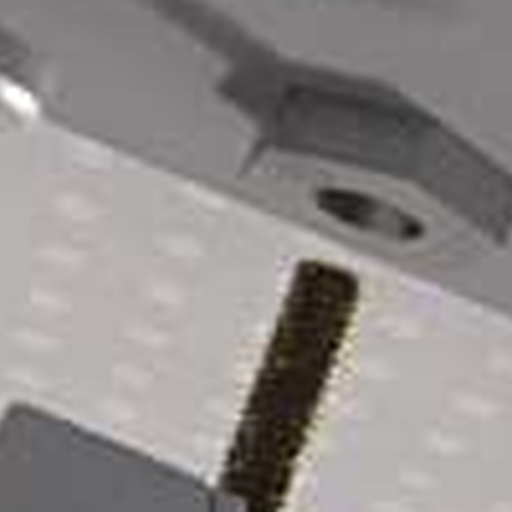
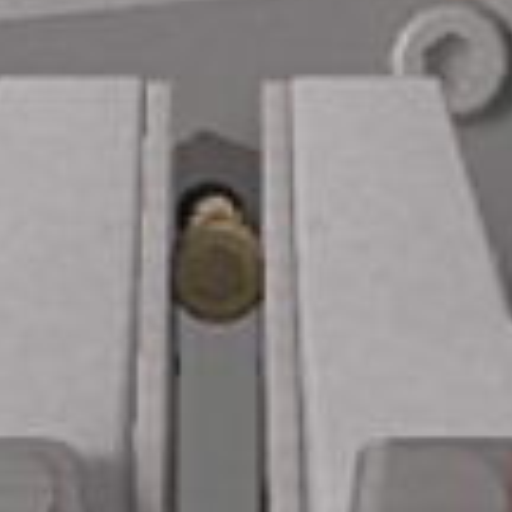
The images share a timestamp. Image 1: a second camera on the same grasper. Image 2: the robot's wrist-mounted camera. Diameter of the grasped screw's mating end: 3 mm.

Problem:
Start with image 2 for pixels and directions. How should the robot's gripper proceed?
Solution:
It's lined up and straight, so slide it straight in.
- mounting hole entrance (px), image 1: x=368, y=214
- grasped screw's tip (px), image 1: x=333, y=274
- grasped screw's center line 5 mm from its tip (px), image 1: x=285, y=403
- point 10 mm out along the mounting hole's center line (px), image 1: x=272, y=471
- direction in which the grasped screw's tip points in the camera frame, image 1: [0.35, -0.93, 0.10]
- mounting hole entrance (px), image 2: x=210, y=216
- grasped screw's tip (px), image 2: x=218, y=222
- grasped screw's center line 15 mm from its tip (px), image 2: x=218, y=246
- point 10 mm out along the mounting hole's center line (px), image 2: x=209, y=231
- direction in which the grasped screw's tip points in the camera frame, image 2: [0.00, -0.01, 1.00]
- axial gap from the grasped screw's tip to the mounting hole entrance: 3 mm
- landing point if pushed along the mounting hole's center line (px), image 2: x=218, y=218
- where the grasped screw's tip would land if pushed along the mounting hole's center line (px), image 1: x=358, y=208
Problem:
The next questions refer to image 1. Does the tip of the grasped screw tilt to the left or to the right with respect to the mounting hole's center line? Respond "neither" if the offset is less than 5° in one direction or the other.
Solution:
neither
